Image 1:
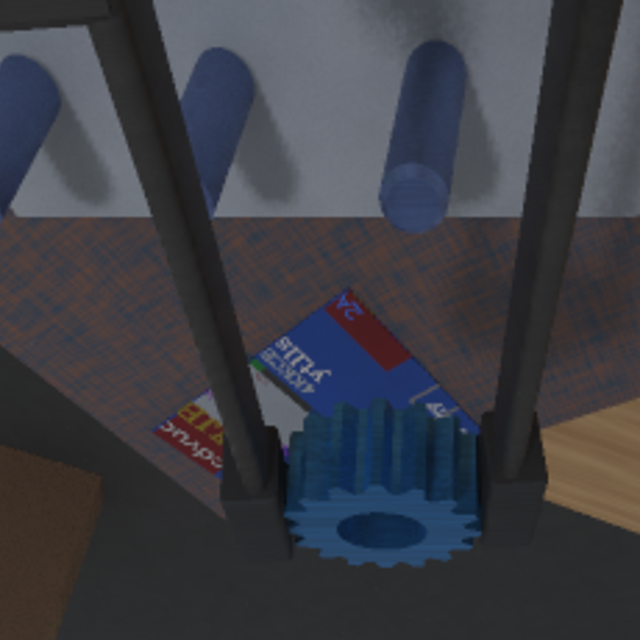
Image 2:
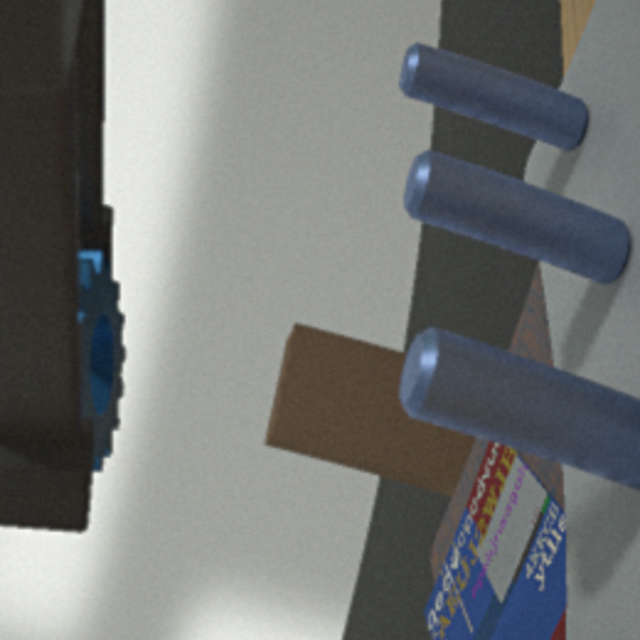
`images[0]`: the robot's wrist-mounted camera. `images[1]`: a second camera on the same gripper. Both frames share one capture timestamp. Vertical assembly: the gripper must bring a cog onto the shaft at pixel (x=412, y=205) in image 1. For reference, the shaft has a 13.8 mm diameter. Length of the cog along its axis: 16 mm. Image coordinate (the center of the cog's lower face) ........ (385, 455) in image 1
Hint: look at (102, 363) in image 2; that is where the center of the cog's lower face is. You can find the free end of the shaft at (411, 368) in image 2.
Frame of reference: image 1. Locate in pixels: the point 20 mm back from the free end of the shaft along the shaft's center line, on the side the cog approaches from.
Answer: (400, 275)
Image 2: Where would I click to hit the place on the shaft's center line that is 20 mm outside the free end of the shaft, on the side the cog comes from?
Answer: (282, 333)
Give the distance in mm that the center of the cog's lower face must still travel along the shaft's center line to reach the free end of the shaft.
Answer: 47 mm
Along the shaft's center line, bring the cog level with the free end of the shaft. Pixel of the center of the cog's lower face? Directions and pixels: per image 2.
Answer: (376, 432)
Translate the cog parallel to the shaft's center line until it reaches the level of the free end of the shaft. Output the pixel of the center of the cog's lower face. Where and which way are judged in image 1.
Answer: (413, 286)
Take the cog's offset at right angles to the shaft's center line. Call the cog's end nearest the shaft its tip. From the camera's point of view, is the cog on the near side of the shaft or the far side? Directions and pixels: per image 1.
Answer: The far side.
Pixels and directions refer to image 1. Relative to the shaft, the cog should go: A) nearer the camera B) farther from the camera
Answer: A
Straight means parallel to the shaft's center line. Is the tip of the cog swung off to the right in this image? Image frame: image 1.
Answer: No.
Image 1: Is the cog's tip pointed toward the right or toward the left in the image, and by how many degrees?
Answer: Toward the left, 6°
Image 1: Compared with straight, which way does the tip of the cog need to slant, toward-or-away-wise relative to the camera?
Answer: Away from the camera
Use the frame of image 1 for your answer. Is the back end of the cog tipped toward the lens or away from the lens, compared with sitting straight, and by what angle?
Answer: Away from the lens, 10°
